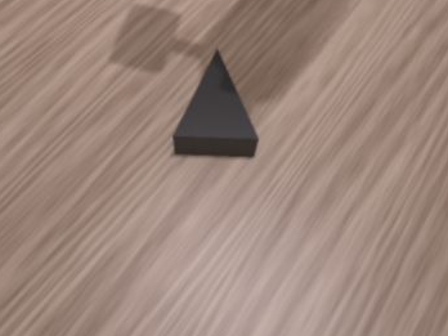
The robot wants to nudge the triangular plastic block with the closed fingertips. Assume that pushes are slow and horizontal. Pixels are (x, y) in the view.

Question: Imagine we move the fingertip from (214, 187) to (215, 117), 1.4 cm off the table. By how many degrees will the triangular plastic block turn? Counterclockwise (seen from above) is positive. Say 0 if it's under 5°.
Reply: 0
